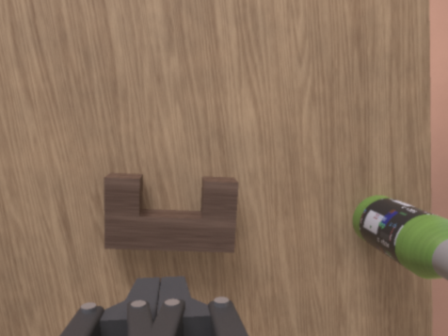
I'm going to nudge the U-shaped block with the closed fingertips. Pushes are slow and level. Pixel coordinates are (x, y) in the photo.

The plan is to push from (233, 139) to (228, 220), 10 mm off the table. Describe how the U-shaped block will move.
It slides, and turns clockwise by about 35° (seen from above).
